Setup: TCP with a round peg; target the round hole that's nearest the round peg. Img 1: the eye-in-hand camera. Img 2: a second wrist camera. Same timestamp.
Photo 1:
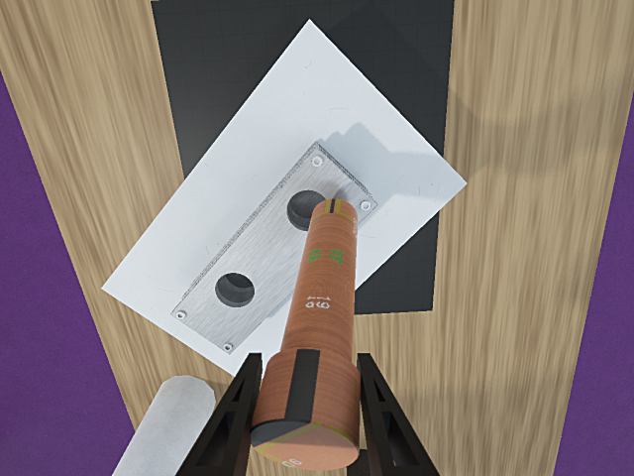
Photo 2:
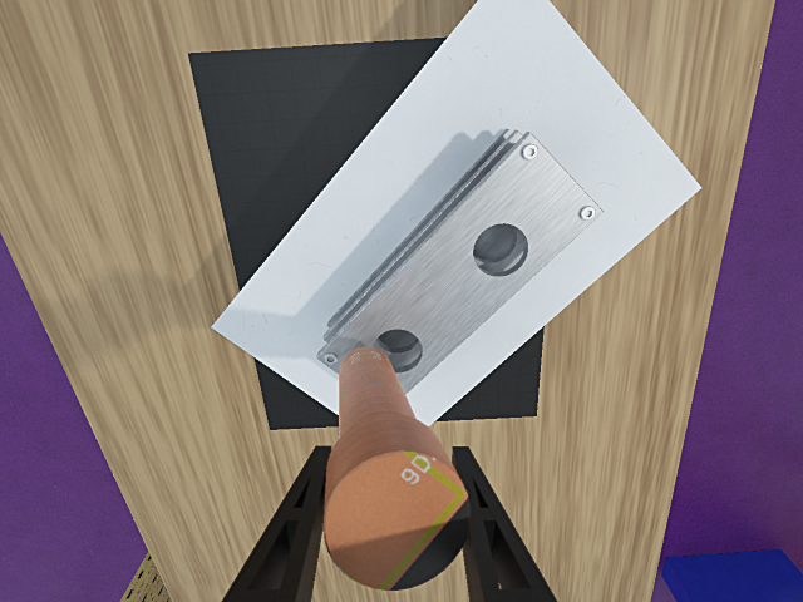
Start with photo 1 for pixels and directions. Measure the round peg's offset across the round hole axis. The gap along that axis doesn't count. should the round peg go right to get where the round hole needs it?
no
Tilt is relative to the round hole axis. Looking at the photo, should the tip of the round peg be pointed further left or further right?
It should be pointed further left.
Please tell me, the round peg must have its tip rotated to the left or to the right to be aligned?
To the left.
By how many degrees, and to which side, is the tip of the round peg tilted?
9° to the right
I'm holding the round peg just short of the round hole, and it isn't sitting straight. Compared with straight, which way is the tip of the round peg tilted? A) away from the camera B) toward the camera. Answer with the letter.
B
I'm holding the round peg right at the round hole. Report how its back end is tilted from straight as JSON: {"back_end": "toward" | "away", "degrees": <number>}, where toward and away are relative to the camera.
{"back_end": "away", "degrees": 16}
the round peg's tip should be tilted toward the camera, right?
no
